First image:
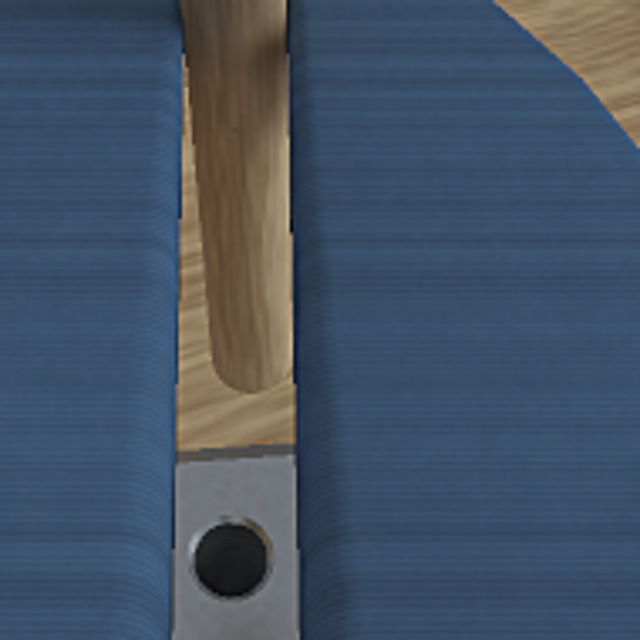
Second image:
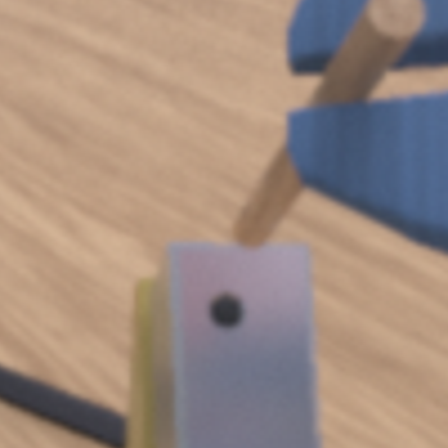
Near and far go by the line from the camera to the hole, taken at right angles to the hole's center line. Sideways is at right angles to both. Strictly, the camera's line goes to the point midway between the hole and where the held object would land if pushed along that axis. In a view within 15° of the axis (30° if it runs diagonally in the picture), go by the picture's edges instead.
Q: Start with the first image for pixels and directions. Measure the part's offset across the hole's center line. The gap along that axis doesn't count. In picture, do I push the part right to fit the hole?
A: No
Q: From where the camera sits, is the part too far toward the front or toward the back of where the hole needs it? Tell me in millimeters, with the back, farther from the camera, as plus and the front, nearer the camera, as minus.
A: +2.4 mm
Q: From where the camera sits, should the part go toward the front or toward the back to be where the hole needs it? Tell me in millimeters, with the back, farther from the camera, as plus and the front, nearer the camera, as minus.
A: -2.4 mm
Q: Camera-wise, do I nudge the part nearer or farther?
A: nearer
